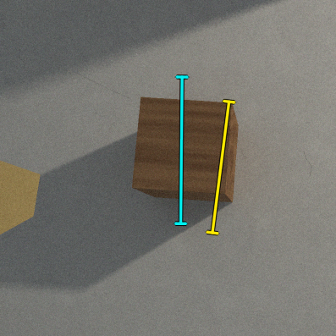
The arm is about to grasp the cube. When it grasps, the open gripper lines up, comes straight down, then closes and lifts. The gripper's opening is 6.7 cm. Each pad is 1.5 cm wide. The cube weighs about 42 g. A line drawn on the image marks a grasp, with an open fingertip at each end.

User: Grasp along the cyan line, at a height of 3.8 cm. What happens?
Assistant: It's held firmly, and lifts cleanly.
